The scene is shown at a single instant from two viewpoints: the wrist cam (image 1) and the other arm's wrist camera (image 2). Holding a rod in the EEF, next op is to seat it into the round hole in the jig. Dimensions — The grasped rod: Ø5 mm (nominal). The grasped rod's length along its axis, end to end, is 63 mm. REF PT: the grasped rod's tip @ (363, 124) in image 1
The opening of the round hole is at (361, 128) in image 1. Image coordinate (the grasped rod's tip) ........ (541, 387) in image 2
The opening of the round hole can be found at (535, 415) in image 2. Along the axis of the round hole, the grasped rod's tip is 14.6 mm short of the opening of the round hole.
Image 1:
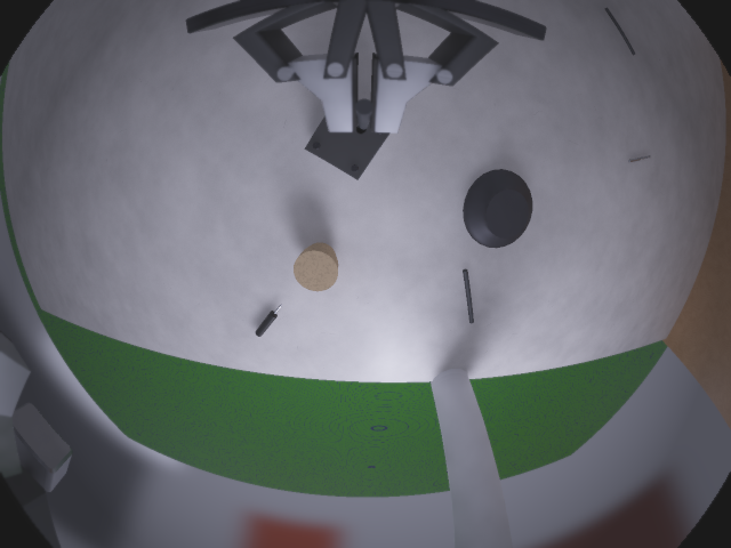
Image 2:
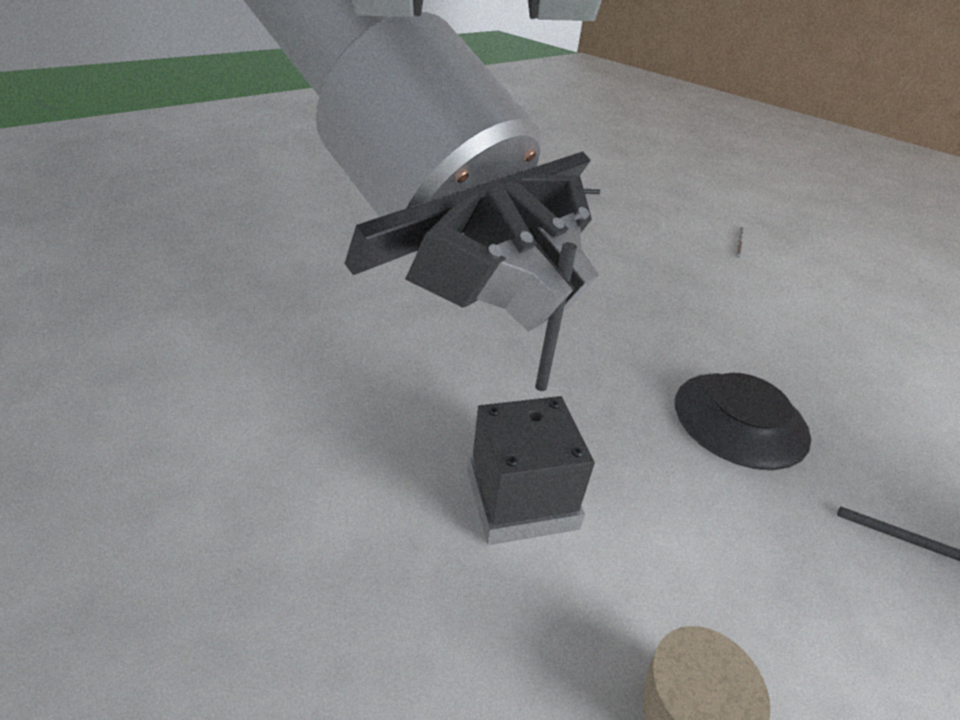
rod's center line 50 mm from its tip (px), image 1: (364, 112)
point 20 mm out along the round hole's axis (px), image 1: (360, 125)
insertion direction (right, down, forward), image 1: [-0.01, -0.47, 0.88]
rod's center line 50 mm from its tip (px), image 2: (562, 280)
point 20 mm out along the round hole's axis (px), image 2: (542, 380)
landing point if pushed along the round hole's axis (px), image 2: (535, 412)
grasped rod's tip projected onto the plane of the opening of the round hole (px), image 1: (363, 127)
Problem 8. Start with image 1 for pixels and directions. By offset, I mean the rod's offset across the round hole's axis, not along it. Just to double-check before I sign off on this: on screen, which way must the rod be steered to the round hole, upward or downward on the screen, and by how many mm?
Downward, 1.1 mm
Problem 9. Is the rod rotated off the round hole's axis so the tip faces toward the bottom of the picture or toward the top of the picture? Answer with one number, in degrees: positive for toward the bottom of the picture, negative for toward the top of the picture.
0
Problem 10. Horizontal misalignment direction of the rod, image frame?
right
